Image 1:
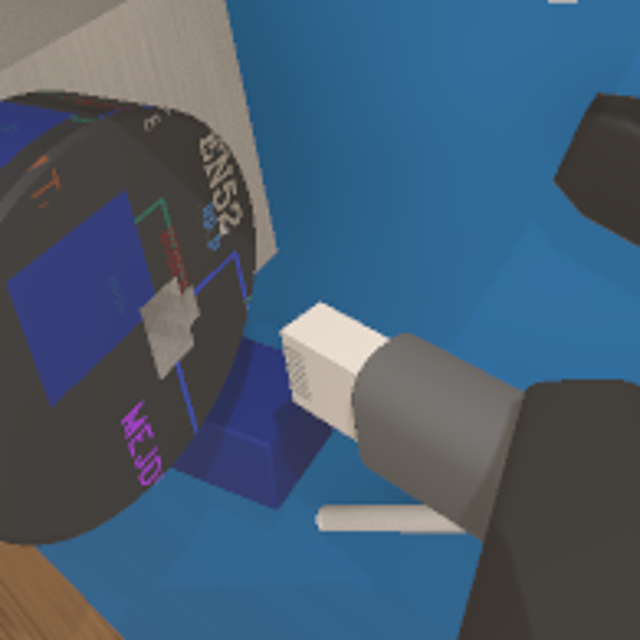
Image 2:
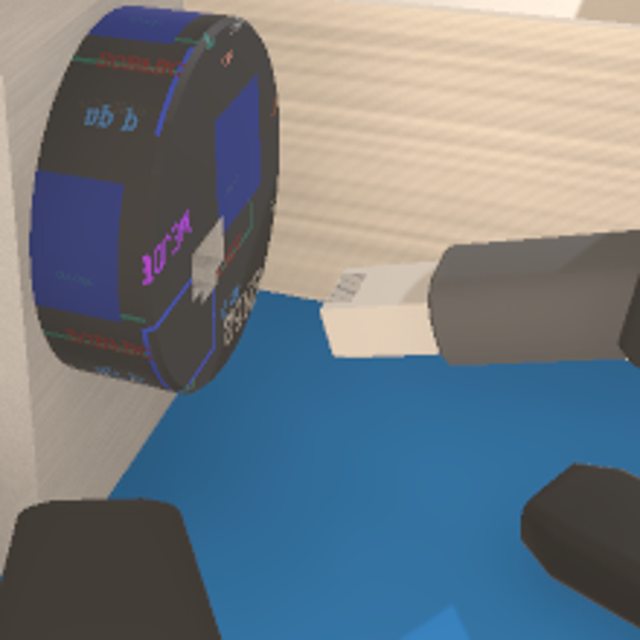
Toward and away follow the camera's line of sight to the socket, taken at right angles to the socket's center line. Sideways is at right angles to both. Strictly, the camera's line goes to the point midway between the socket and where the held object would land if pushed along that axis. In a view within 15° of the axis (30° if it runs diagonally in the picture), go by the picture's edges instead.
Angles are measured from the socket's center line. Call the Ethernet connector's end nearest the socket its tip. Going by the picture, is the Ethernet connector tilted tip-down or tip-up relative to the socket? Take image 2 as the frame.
tip-down

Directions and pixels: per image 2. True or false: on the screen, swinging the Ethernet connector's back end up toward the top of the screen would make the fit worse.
True

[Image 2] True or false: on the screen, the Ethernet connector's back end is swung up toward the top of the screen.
True

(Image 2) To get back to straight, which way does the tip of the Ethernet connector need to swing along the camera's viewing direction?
Toward the camera

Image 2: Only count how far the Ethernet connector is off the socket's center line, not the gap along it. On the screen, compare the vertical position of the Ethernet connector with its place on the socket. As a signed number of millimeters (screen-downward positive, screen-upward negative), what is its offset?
+3.8 mm

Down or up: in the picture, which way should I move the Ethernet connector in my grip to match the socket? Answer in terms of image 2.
up
